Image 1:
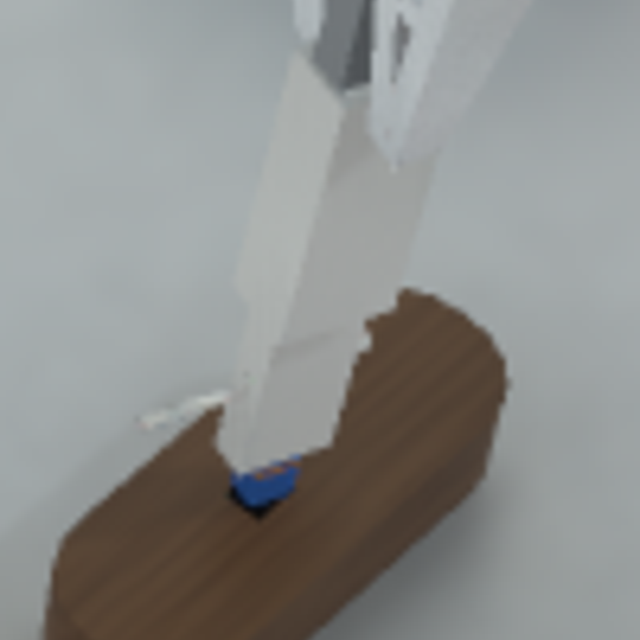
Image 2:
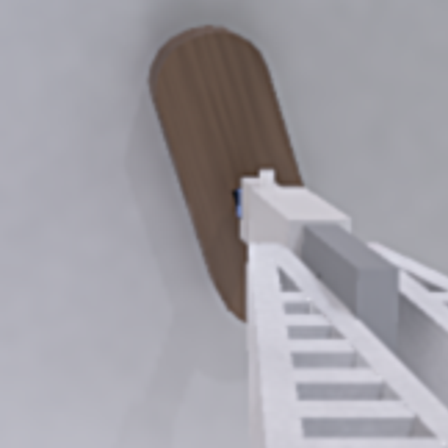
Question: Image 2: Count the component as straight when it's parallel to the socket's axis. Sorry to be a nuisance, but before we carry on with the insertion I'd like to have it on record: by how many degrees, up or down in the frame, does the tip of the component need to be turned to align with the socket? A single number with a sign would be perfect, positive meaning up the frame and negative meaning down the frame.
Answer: +5°

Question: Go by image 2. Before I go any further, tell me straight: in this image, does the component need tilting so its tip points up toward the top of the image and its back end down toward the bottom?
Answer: Yes

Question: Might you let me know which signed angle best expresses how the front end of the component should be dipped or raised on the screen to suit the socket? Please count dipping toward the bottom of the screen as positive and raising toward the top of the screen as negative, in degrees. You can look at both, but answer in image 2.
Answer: -5°

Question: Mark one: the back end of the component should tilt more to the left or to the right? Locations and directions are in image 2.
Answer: right

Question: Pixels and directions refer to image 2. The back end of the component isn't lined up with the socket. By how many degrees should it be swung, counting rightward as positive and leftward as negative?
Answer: +2°

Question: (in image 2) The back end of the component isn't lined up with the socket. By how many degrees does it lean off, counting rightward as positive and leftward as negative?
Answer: -2°

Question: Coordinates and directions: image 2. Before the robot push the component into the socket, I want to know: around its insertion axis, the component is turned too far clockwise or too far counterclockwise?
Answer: Too far clockwise

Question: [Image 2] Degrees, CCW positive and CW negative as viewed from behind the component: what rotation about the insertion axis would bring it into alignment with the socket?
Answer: 19°
